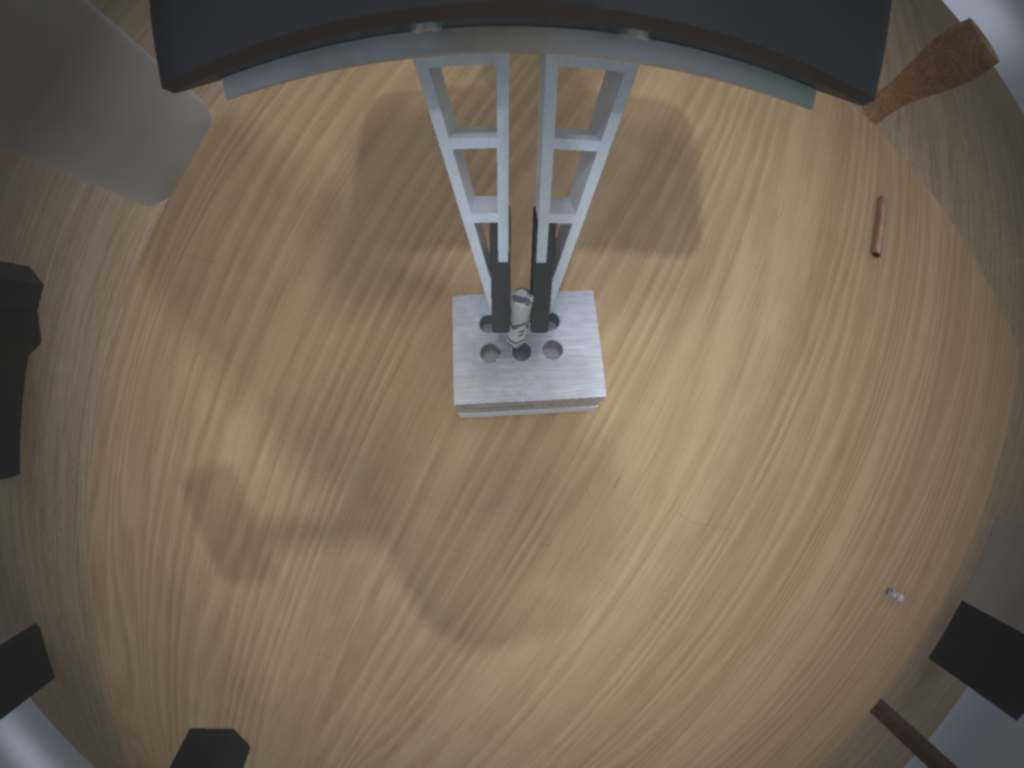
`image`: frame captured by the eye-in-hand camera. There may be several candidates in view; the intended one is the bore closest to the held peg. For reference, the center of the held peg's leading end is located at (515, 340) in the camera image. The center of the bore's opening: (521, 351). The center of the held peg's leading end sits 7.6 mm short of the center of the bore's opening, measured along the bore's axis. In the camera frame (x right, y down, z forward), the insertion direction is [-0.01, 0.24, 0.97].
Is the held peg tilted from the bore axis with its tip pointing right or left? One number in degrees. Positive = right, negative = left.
-2

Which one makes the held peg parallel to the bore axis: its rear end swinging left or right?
left

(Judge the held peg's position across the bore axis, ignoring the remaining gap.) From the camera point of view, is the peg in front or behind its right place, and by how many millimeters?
Behind, 1.0 mm

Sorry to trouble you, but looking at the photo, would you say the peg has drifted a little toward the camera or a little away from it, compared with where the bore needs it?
away
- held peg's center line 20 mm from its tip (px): (519, 315)
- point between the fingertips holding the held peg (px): (519, 322)
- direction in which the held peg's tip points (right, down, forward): [-0.05, 0.26, 0.96]
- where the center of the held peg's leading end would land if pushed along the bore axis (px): (514, 347)
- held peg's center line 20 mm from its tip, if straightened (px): (517, 316)
